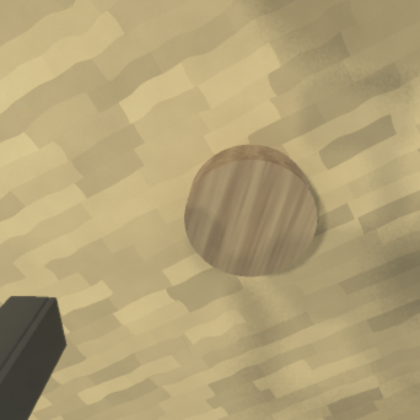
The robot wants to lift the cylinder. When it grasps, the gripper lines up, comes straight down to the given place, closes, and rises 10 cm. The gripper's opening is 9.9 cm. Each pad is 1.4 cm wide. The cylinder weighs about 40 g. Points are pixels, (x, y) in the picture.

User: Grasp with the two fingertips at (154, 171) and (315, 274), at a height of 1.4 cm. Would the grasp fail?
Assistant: No.
